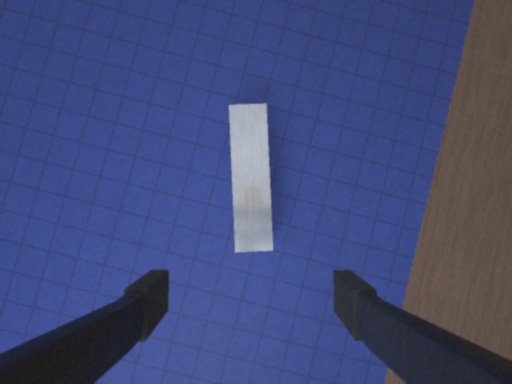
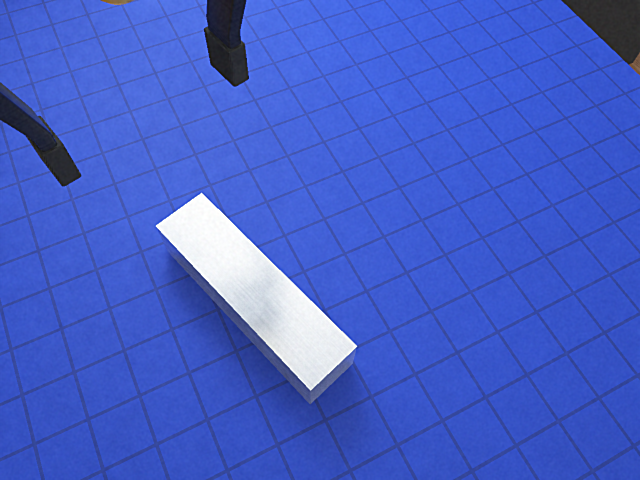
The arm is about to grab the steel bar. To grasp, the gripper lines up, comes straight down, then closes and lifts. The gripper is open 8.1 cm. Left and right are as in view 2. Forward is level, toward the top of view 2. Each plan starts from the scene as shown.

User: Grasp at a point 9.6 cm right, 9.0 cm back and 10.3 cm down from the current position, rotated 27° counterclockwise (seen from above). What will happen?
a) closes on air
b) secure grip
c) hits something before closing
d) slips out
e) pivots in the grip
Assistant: d

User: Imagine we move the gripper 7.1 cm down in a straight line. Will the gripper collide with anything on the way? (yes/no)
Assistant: no

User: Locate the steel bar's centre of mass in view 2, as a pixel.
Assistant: (253, 294)
